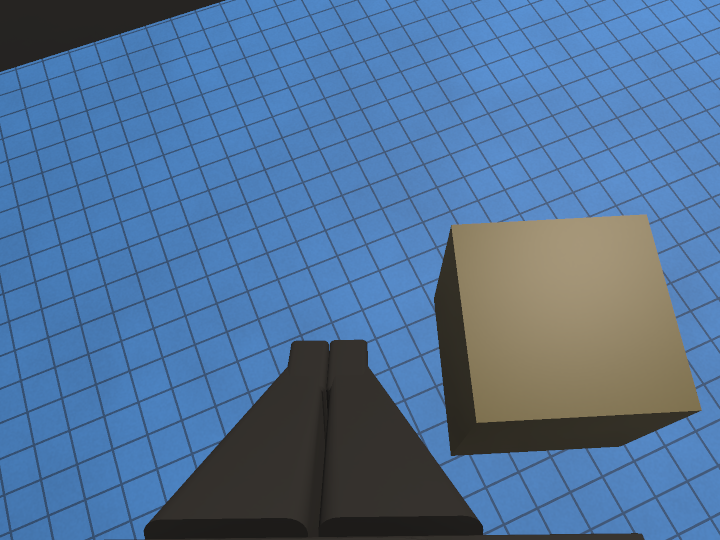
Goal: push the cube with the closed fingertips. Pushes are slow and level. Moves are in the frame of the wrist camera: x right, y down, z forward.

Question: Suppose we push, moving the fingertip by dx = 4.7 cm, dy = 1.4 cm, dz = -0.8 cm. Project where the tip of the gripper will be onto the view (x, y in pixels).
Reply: (520, 433)

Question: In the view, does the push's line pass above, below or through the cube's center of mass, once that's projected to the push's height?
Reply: Below it

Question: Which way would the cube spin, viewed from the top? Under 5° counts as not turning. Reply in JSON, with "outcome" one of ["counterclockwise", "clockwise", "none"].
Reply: {"outcome": "counterclockwise"}

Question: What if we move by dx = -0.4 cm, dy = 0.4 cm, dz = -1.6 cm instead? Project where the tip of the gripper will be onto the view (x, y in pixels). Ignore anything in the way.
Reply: (308, 399)

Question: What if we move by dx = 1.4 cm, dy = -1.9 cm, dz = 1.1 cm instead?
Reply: (382, 295)

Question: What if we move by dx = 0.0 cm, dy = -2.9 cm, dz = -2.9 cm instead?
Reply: (324, 255)
